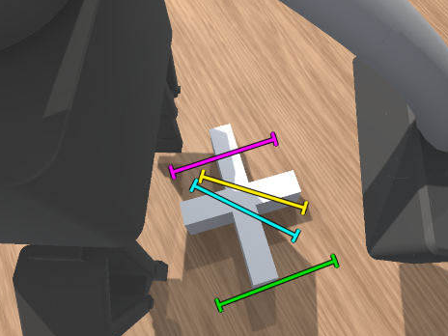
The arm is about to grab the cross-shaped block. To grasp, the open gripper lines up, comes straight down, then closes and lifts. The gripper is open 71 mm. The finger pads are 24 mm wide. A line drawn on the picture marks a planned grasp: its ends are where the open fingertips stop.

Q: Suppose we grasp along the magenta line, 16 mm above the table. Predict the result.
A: It's held firmly, and lifts cleanly.
